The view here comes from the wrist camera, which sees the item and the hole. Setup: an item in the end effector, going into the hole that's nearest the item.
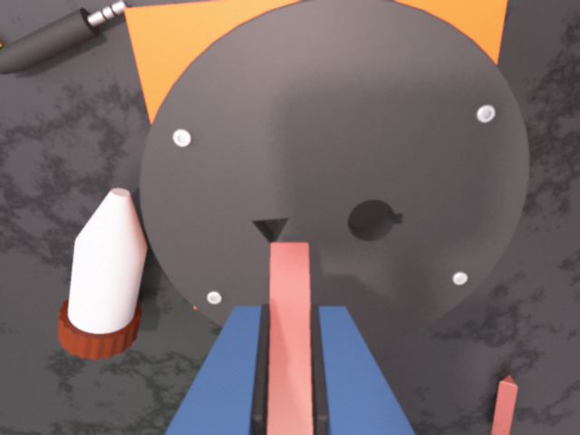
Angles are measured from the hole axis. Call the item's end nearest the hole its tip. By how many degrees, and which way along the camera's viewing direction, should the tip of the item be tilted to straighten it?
32° away from the camera
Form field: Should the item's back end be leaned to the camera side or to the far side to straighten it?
The back end should be leaned 32° to the camera side.
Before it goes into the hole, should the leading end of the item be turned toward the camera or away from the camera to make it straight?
away
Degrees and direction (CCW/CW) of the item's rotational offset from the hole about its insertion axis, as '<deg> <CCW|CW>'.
4 CW
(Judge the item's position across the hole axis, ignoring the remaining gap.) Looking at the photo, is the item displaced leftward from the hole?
No
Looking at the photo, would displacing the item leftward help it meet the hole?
Yes
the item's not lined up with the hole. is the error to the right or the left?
to the right
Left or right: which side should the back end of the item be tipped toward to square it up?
Right
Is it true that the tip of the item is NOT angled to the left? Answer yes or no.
yes
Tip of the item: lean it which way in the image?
Left
